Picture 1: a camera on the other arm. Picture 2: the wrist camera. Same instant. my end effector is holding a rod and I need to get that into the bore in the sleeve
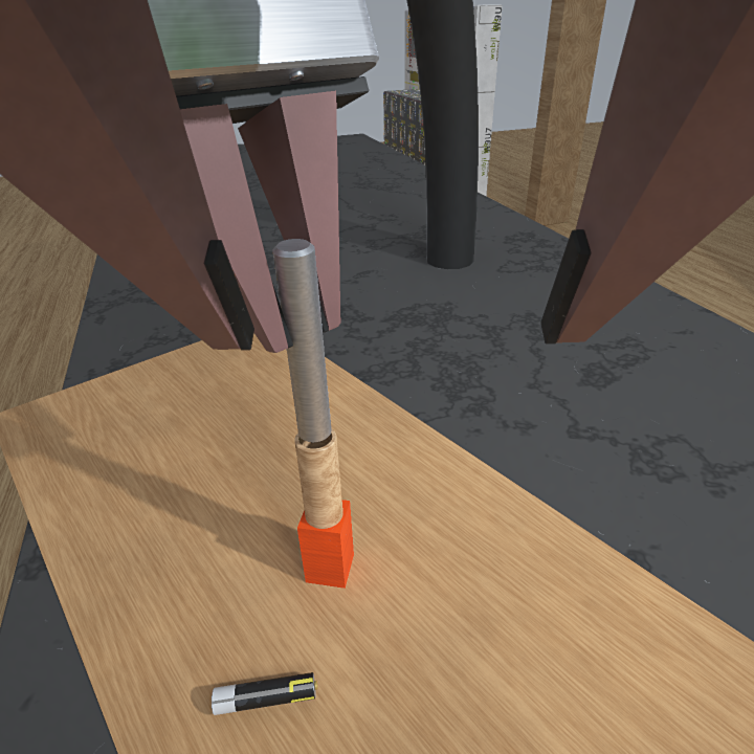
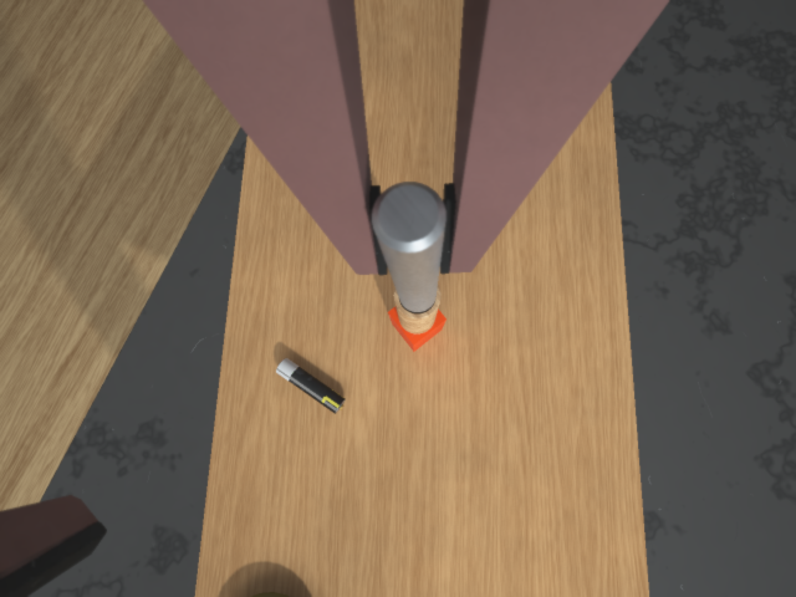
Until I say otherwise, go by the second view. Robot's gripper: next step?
It's lined up and straight, so slide it straight in.
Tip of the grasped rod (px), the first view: (315, 433)
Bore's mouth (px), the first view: (315, 437)
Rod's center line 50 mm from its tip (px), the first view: (304, 339)
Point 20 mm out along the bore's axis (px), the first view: (311, 402)
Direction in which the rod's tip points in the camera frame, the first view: [0.02, 0.81, 0.58]
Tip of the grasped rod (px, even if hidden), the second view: (417, 294)
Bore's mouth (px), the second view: (417, 295)
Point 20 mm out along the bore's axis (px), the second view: (417, 283)
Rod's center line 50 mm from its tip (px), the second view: (414, 263)
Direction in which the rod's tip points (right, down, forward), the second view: [0.06, 0.17, 0.98]
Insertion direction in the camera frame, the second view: [0.04, 0.20, 0.98]
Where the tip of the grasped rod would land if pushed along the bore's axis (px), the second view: (417, 295)
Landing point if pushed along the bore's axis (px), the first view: (315, 437)
